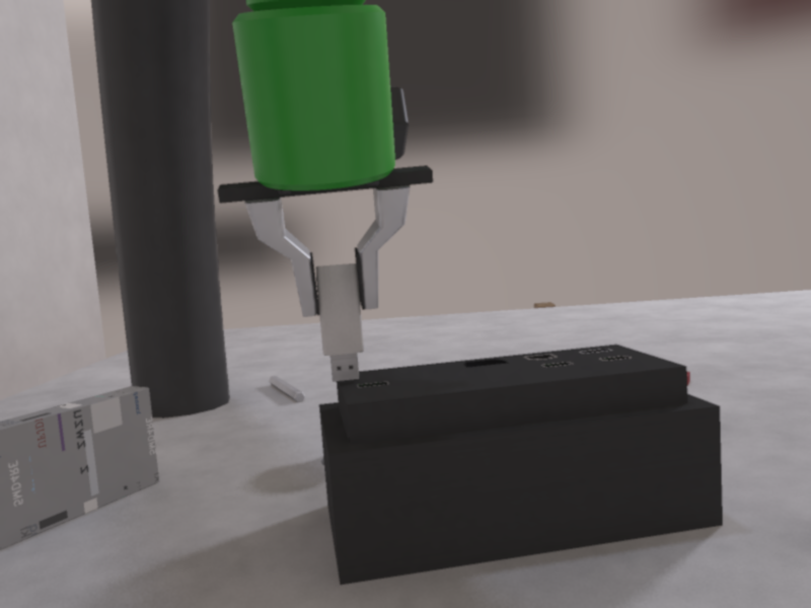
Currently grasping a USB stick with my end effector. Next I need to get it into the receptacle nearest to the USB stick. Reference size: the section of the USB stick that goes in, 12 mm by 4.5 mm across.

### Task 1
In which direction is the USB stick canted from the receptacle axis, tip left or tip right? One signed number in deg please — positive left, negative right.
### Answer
0
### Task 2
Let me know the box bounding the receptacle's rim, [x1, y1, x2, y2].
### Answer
[357, 381, 388, 387]
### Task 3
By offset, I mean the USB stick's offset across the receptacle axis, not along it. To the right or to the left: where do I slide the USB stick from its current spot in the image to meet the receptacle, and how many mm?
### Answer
To the right, 11.6 mm
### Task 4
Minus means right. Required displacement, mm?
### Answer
-11.6 mm
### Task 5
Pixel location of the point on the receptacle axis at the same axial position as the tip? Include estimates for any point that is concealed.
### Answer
[372, 381]
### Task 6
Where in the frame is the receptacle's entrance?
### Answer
[372, 384]
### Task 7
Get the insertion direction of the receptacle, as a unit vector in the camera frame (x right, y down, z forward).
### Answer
[0.07, 0.99, 0.10]
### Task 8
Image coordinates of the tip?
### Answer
[345, 379]
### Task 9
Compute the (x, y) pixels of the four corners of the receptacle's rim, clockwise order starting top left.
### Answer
[357, 384], [386, 381], [388, 384], [358, 387]
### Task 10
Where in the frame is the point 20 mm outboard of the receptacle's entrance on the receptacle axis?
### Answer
[369, 339]
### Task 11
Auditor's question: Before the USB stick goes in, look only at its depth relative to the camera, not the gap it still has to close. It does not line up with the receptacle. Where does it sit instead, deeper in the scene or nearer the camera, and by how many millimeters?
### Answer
Deeper in the scene, 8.9 mm
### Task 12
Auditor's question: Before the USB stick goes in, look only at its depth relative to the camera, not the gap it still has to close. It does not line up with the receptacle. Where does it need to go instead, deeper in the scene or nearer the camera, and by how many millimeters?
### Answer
Nearer the camera, 8.9 mm
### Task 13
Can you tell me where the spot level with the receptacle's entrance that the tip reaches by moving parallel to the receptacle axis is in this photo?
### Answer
[346, 382]
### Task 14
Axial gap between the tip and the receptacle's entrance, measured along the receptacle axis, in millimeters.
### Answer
1.2 mm
